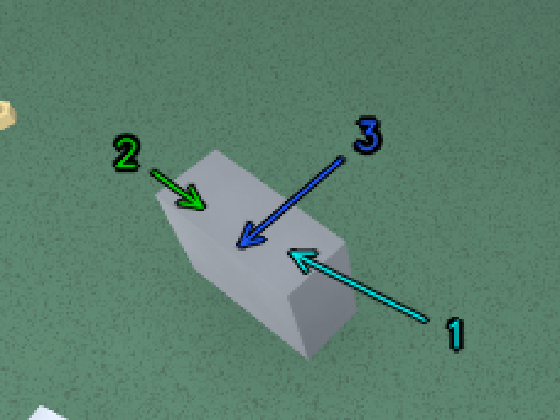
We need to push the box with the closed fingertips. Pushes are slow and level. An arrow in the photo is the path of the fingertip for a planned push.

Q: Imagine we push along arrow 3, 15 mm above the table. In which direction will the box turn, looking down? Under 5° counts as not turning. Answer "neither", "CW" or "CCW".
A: CCW
